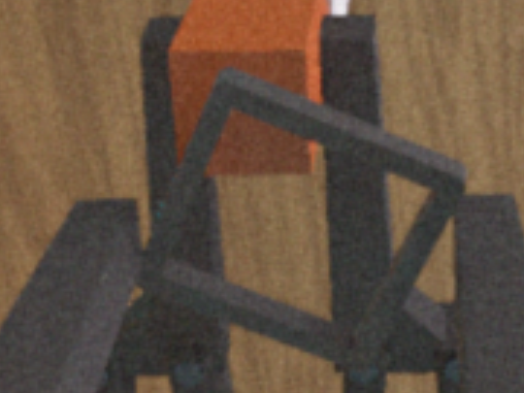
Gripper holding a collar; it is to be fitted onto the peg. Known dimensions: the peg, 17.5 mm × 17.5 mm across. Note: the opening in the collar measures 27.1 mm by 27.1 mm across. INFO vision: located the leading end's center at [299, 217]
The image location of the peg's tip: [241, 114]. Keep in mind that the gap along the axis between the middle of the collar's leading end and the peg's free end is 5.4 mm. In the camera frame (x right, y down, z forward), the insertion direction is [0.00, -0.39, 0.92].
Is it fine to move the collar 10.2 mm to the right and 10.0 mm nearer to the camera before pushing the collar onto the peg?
Not yet. That move goes the wrong way. Swing the collar's rear end 6° nearer to the camera, pivoting on its leading end. Roll it 25° anticlockwise, as seen from its rear end. Shift the collar 10.2 mm to the left and 10.0 mm nearer to the camera. Then guide it straight on.

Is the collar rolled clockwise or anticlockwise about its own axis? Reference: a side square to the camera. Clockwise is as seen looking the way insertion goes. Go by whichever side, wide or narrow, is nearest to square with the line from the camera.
clockwise

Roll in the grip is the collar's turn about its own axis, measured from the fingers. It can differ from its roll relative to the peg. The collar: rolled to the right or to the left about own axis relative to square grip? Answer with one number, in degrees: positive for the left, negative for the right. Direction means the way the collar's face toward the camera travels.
-25

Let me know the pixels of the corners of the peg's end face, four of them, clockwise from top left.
[168, 51], [305, 49], [311, 174], [179, 176]

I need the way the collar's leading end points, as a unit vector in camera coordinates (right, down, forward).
[0.05, -0.49, 0.87]

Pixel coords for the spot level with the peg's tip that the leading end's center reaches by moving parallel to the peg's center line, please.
[302, 198]

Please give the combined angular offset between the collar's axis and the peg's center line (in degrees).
7°
